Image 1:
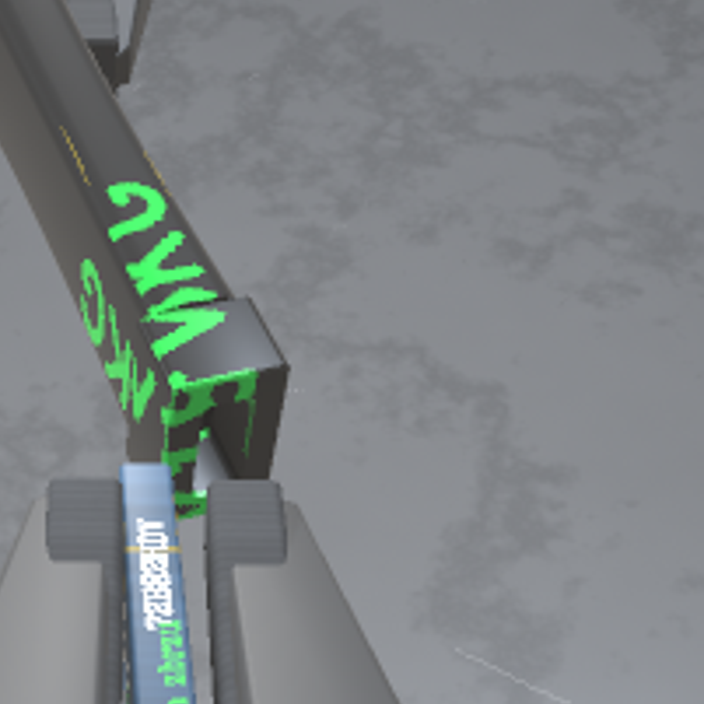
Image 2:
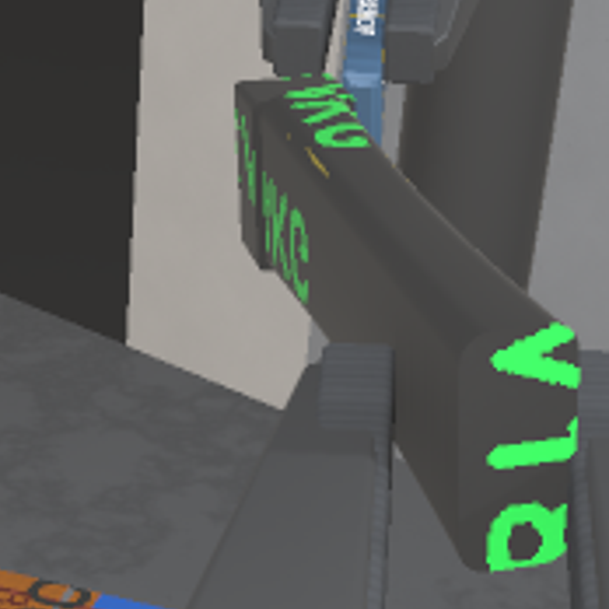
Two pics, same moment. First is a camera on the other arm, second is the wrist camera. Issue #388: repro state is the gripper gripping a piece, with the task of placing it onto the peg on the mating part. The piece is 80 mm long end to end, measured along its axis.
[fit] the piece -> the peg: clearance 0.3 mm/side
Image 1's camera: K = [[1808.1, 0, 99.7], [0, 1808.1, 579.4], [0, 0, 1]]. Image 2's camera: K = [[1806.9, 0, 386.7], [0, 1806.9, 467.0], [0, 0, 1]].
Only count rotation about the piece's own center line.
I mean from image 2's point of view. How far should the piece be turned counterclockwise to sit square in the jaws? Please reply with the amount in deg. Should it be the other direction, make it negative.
-1.8

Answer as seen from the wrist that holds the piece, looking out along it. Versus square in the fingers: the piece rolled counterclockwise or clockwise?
counterclockwise

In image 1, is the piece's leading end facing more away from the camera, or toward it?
toward
